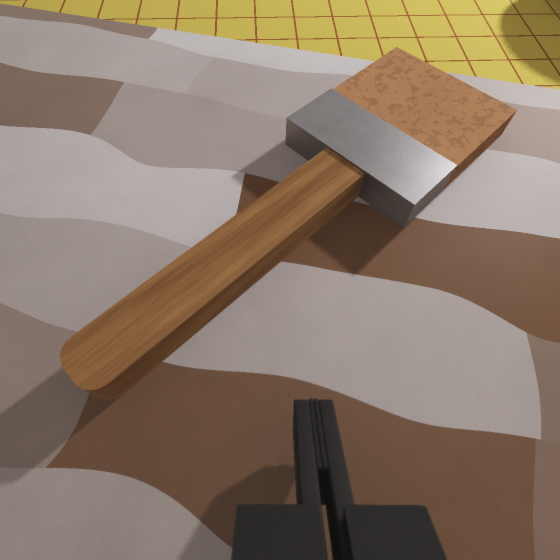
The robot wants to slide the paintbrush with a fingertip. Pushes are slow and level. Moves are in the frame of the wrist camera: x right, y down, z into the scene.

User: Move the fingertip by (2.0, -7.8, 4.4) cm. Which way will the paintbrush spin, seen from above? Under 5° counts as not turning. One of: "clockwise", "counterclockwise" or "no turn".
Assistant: no turn

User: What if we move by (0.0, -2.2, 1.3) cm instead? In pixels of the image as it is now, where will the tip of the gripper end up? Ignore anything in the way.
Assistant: (308, 323)

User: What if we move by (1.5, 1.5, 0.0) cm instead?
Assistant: (368, 474)
